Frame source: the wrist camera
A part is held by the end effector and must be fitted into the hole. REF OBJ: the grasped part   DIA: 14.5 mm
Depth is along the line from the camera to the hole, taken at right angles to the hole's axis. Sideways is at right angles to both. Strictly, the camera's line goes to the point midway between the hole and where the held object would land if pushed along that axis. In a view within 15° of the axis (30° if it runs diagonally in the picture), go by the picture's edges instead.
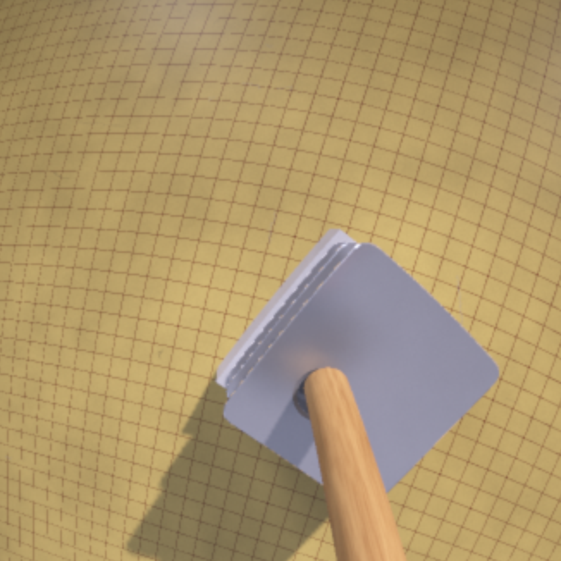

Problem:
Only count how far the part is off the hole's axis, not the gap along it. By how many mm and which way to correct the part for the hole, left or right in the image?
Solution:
2.9 mm left
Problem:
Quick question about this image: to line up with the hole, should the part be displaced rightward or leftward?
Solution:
It should be displaced leftward.
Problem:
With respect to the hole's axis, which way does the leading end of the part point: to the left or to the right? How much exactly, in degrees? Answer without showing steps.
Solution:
Right, 5°
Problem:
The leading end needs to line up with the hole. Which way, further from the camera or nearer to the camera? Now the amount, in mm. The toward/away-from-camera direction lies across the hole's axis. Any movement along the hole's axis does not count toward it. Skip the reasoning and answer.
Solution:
Further, 2.9 mm
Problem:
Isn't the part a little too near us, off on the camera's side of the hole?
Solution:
Yes
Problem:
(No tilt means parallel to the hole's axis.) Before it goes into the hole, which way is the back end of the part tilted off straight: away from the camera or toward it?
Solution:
The back end is tilted 11° away from the camera.
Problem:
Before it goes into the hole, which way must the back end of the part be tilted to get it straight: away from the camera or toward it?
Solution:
The back end must be tilted 11° toward the camera.
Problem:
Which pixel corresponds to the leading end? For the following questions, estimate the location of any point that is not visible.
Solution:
[326, 386]
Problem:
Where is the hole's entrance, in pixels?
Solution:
[321, 395]
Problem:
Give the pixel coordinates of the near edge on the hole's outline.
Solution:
[311, 375]
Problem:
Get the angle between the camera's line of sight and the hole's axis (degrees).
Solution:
20°
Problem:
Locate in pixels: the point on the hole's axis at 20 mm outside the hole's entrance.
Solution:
[330, 416]
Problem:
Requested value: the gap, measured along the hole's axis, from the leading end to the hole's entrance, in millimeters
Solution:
1.5 mm
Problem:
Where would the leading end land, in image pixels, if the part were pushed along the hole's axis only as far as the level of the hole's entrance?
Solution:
[325, 384]
